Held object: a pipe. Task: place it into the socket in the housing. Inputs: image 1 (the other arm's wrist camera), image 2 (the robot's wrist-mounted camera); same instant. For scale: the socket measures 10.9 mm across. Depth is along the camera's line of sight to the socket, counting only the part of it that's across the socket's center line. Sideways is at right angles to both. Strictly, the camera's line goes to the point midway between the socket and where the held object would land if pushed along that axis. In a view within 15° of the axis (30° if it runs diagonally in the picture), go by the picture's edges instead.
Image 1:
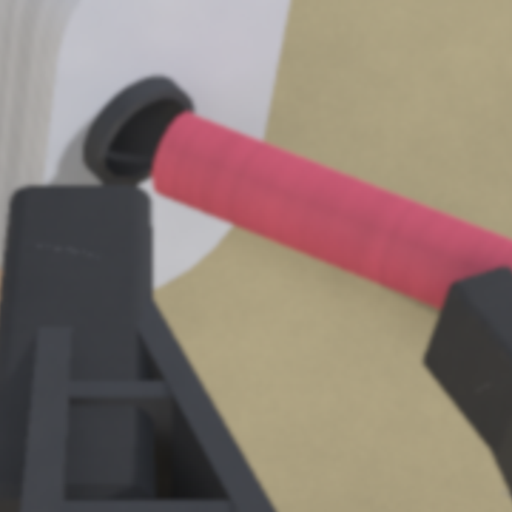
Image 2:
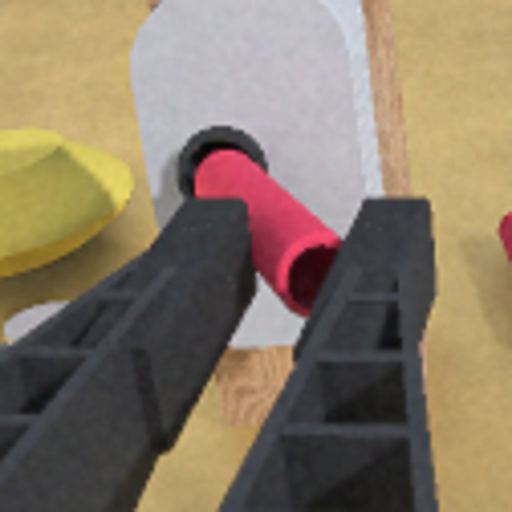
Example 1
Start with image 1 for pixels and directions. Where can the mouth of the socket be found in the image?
(146, 139)

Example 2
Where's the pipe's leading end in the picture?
(174, 153)

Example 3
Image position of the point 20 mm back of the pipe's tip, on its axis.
(330, 216)

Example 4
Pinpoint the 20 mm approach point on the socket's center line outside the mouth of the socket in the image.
(257, 246)

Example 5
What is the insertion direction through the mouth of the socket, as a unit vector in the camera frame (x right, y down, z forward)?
[-0.62, -0.62, 0.49]

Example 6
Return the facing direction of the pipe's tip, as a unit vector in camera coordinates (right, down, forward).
[-0.86, -0.37, 0.35]

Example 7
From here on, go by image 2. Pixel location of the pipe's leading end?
(226, 183)

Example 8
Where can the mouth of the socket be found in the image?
(220, 175)

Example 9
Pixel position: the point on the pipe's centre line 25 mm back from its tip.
(260, 218)

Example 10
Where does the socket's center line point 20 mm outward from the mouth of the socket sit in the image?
(197, 223)

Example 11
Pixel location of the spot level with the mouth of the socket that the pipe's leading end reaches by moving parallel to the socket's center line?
(230, 175)

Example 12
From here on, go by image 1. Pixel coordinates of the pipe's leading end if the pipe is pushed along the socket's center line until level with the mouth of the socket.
(156, 136)

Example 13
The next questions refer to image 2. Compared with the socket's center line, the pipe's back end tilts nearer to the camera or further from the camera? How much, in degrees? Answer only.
nearer, 17°

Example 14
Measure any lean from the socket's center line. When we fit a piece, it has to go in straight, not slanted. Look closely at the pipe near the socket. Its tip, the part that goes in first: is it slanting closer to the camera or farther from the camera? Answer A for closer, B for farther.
B

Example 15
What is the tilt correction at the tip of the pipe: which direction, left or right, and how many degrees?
Right, 14°

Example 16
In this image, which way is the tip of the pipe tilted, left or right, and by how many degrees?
Left, 14 degrees

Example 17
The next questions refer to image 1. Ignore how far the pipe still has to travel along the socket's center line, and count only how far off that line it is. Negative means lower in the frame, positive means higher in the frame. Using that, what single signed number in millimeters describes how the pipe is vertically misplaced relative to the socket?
+1 mm

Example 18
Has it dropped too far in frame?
No

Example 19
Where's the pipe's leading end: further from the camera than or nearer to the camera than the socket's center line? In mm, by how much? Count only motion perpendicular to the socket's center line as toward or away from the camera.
further, 1 mm
